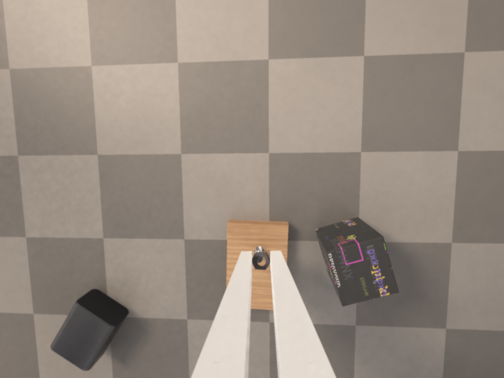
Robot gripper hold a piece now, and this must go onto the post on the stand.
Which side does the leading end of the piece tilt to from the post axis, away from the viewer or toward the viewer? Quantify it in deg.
Hard to tell from this view: somewhere between 2° away and 31° away. I'd look again from closer, or from another side.
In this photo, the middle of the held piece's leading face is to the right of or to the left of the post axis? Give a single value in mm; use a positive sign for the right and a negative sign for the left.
2
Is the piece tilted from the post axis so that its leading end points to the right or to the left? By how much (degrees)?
Hard to tell from this view: somewhere between 4° right and 31° right. A closer look or another angle would help.
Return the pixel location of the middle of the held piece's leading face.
[261, 260]
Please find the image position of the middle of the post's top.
[257, 258]
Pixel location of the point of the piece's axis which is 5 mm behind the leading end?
[260, 261]
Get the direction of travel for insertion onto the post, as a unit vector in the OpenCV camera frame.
[0.08, -0.11, 0.99]
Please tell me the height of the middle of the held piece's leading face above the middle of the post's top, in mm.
3 mm
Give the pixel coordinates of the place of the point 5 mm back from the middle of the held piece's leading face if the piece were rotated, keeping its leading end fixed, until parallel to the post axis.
[261, 263]
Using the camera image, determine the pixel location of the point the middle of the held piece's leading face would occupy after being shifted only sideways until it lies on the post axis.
[257, 260]
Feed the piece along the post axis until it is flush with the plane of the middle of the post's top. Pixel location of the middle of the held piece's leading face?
[262, 258]
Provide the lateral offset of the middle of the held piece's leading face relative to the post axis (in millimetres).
2 mm
